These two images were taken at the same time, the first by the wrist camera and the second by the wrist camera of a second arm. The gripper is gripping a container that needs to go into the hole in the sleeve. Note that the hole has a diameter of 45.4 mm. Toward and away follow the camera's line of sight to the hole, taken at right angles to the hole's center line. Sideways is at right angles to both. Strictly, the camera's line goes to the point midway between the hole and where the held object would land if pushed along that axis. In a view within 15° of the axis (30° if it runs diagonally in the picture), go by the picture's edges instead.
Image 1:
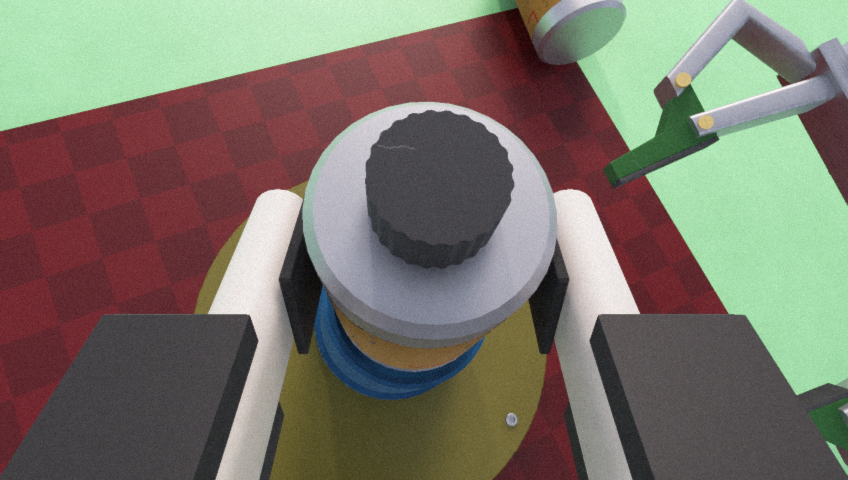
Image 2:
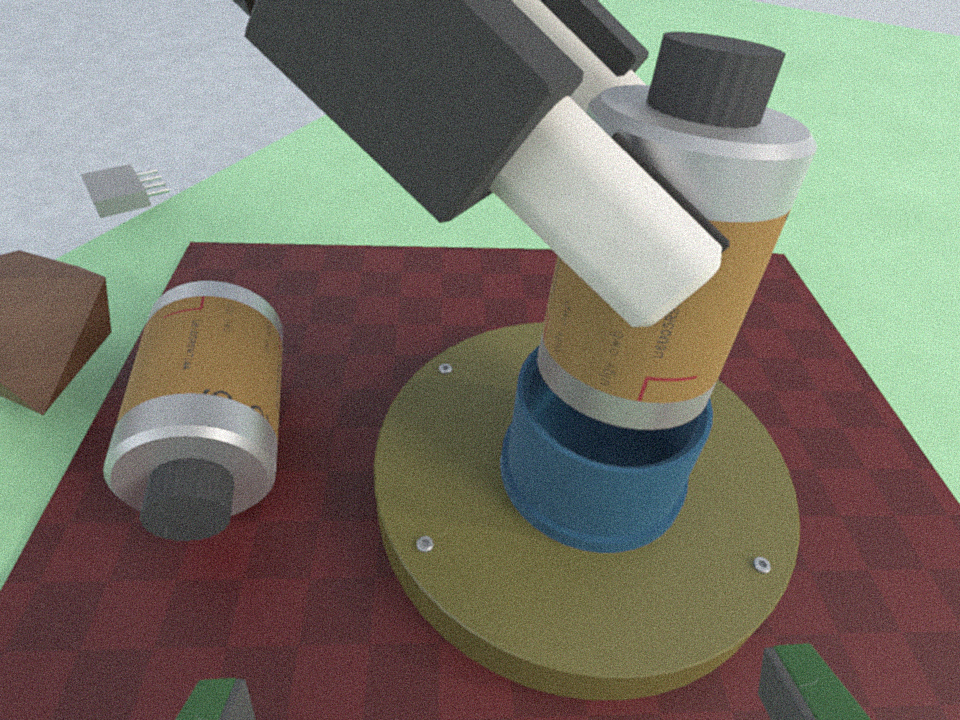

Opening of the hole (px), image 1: (409, 300)
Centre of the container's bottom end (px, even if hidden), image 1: (413, 294)
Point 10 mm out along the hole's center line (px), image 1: (415, 293)
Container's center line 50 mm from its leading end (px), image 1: (425, 238)
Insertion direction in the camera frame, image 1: [-0.21, 0.32, 0.92]
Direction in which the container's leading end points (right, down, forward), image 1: [-0.07, 0.33, 0.94]
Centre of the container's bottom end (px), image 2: (620, 376)
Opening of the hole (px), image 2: (613, 392)
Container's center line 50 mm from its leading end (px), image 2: (677, 192)
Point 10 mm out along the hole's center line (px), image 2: (621, 366)
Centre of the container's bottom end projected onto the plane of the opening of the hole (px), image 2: (615, 393)
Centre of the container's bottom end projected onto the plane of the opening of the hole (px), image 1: (408, 299)
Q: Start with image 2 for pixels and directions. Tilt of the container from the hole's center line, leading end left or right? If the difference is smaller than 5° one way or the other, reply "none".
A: none
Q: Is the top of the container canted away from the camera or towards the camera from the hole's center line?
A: Away
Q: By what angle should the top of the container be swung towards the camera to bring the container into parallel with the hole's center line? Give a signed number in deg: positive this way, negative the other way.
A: 8
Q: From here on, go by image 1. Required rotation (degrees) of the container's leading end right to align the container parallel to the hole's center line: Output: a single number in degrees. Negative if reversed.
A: -8
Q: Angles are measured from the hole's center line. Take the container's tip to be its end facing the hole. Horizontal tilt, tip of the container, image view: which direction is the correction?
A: Left
